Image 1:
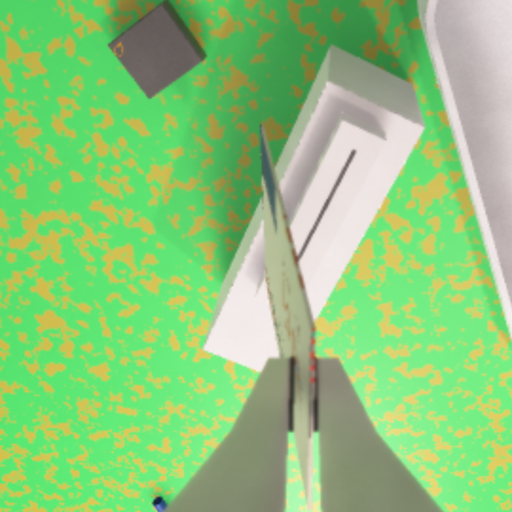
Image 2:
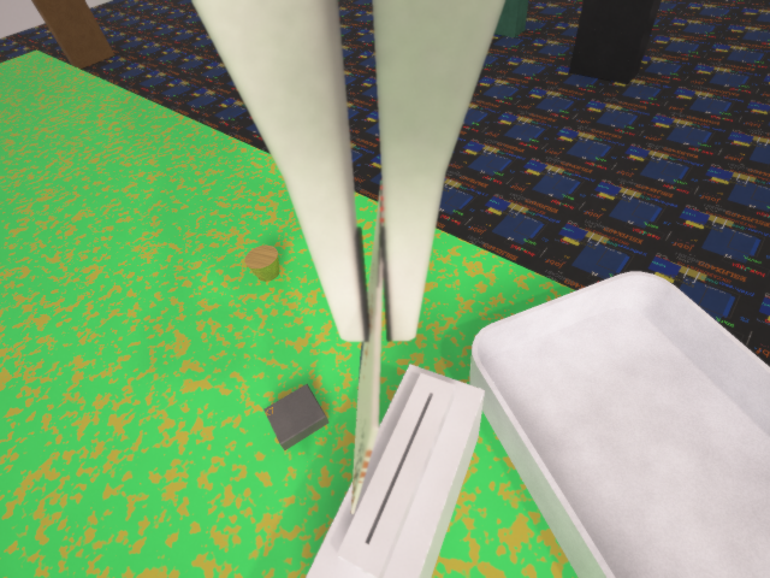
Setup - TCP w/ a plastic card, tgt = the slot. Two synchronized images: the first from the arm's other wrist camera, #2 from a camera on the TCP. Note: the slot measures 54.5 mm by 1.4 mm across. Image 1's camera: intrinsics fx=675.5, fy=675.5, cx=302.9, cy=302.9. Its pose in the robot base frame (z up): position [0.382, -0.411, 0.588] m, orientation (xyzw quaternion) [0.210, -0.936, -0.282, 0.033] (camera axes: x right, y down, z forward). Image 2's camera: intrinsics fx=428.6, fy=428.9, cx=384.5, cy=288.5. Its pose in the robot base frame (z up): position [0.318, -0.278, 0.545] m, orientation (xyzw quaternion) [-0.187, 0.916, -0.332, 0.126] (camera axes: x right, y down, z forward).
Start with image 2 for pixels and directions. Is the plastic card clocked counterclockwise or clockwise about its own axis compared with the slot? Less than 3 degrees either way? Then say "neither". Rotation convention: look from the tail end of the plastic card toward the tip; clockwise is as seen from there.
counterclockwise
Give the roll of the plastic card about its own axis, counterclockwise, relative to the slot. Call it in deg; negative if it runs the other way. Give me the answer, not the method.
+24
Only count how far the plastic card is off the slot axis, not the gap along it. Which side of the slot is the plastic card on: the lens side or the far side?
the far side
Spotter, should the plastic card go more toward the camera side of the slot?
Yes
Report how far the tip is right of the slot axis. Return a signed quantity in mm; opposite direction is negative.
-11.5
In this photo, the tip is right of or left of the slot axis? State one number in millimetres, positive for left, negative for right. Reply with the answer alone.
+11.5
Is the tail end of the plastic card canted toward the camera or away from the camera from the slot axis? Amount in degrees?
toward, 9 degrees
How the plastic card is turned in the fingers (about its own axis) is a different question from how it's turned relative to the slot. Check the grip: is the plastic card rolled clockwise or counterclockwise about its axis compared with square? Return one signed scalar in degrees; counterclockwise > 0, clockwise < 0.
0
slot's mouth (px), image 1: [315, 225]
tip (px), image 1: [264, 209]
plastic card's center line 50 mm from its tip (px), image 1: [287, 316]
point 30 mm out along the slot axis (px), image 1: [311, 273]
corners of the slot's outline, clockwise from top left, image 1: [351, 151], [355, 153], [284, 290], [280, 288]
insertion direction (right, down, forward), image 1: [0.06, -0.54, 0.84]
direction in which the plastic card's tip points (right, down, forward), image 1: [-0.15, -0.62, 0.77]
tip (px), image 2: [357, 426]
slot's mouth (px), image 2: [402, 460]
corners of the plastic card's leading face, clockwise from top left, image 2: [359, 358], [362, 358], [353, 509], [351, 509]
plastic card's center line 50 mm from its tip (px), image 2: [366, 363]
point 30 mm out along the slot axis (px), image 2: [394, 423]
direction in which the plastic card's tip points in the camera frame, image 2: [-0.10, 0.57, 0.81]
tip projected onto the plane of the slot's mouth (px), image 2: [360, 436]
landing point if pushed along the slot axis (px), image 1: [267, 198]
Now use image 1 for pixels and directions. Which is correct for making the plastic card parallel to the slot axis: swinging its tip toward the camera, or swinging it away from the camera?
away
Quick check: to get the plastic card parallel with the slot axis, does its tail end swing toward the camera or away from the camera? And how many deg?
toward, 4 degrees
